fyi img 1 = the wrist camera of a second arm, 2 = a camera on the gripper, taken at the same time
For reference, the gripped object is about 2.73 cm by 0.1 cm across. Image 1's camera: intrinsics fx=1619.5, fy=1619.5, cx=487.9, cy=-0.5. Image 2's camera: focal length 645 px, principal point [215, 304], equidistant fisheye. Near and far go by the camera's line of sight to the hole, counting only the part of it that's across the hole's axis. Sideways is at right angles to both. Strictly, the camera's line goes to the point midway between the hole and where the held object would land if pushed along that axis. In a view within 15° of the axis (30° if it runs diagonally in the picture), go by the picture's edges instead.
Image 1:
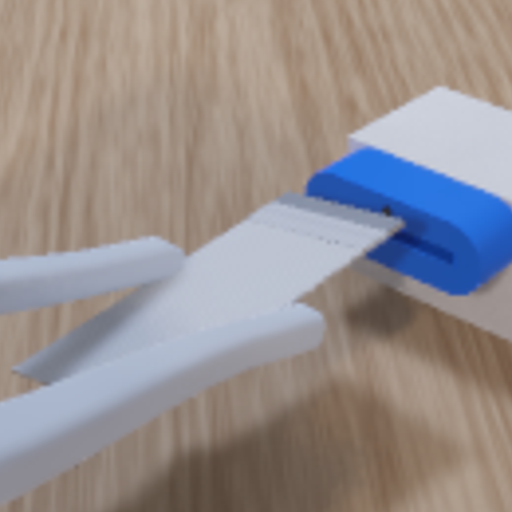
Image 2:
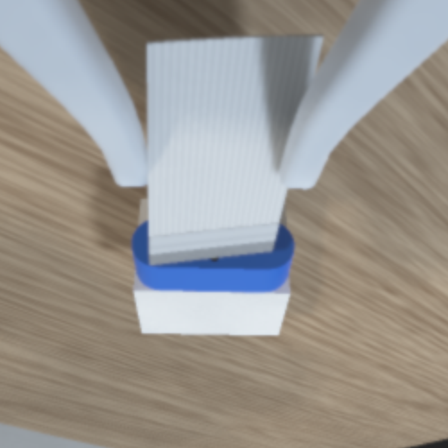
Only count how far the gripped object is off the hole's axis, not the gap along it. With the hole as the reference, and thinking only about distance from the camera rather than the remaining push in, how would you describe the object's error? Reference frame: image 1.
Closer to the camera than the target
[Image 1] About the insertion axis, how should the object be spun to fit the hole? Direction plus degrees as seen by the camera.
CW 11°
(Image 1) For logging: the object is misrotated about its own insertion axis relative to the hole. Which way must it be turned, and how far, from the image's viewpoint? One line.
clockwise 11 degrees
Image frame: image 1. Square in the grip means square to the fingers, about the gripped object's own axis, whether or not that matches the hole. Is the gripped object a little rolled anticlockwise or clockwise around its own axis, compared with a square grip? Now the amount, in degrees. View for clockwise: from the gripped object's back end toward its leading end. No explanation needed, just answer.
11 degrees anticlockwise
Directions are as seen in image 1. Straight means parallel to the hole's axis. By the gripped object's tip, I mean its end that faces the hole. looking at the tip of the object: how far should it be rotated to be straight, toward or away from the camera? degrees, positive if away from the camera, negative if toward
+6°
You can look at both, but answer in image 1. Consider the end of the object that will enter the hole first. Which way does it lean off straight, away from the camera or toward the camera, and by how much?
Toward the camera, 6°
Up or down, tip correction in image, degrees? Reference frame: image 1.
Down 2°
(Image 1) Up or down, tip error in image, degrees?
Up 2°
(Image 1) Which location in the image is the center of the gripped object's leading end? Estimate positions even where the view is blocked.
[345, 207]
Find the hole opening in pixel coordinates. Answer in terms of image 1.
[387, 232]
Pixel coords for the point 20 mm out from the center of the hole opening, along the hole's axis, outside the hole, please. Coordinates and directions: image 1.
[311, 280]
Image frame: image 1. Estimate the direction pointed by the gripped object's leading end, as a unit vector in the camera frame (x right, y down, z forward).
[0.63, -0.37, 0.68]
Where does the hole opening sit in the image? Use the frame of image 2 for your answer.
[214, 242]
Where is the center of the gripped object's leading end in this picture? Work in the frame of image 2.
[211, 256]
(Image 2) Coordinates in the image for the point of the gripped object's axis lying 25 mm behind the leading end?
[220, 179]
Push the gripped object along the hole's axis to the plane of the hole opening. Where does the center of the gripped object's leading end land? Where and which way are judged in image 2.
[210, 282]
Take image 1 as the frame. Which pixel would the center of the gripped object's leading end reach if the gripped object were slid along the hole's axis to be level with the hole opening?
[392, 179]
